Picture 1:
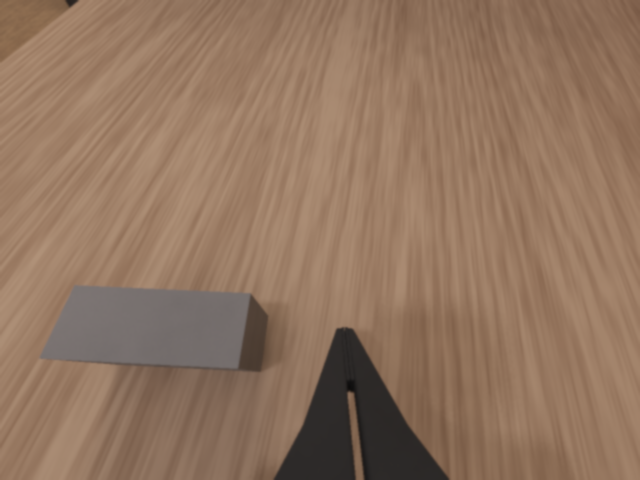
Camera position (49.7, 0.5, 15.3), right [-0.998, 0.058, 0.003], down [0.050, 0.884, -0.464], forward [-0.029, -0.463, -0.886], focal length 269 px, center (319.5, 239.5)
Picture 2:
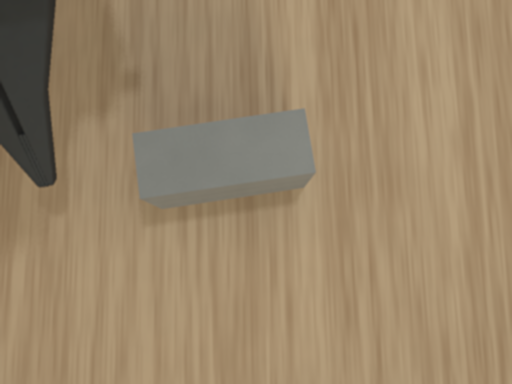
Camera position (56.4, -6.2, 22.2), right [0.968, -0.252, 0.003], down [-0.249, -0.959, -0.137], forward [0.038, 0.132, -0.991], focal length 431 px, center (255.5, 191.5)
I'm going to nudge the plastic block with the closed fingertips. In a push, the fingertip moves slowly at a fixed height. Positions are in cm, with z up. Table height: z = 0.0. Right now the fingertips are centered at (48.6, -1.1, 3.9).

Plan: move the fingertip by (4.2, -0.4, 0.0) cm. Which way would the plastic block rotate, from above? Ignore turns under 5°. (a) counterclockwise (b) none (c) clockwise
b
